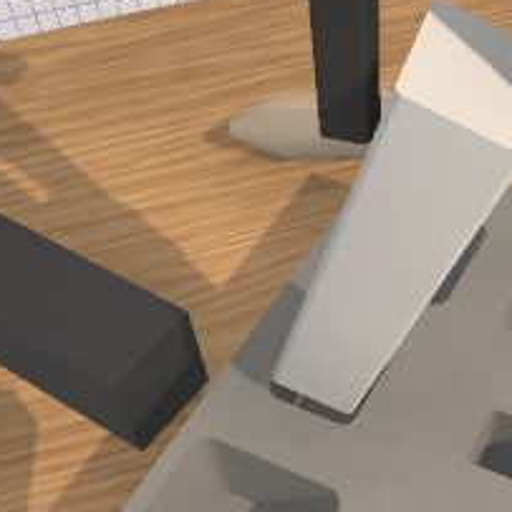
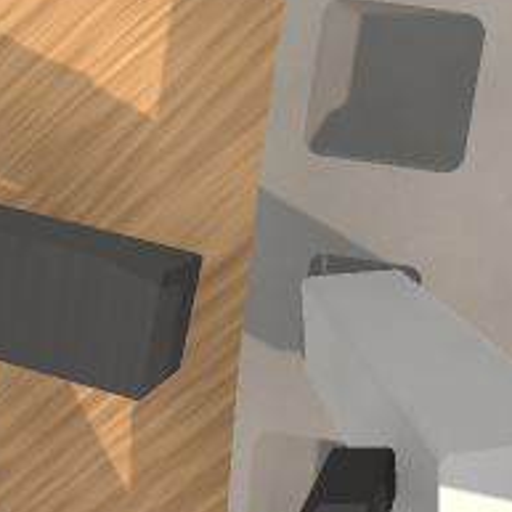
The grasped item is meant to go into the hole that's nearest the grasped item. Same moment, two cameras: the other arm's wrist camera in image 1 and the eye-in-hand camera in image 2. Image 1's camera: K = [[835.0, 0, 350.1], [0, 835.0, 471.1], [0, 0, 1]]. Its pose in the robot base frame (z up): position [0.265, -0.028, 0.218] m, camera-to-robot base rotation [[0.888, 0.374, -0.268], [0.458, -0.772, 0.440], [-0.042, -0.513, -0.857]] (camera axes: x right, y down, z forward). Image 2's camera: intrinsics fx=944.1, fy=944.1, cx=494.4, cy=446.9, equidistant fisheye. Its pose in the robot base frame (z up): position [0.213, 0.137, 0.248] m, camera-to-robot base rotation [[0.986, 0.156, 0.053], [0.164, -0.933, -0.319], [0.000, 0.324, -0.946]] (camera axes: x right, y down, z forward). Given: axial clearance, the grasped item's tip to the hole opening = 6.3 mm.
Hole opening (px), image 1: (328, 375)
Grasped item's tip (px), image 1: (325, 362)
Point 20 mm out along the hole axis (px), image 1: (323, 327)
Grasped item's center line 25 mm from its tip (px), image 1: (350, 316)
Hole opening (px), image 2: (359, 315)
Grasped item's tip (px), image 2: (354, 323)
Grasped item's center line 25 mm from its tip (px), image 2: (381, 355)
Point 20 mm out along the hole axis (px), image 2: (346, 333)
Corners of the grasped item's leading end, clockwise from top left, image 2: (301, 277), (403, 268), (405, 367), (306, 378)
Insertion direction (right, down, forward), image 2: [0.00, -0.32, 0.95]
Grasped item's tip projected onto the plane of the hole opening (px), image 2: (358, 318)
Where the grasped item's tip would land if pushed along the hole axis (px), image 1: (327, 376)
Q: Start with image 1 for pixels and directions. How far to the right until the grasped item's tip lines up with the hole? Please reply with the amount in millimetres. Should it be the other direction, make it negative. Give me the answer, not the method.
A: 0
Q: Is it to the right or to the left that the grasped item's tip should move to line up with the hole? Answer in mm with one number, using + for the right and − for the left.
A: 0
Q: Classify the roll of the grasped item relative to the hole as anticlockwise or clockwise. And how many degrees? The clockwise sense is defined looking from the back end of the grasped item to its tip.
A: 9 degrees anticlockwise
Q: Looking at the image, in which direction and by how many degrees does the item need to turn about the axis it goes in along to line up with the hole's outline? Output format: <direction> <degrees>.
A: clockwise 9
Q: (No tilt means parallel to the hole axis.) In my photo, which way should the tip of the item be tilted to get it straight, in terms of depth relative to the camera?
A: Toward the camera
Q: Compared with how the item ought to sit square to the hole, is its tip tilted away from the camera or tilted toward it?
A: Away from the camera
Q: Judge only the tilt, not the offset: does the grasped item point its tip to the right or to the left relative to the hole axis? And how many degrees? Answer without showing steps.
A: 17 degrees left
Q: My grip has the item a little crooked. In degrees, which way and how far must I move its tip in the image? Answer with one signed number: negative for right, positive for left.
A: -17°
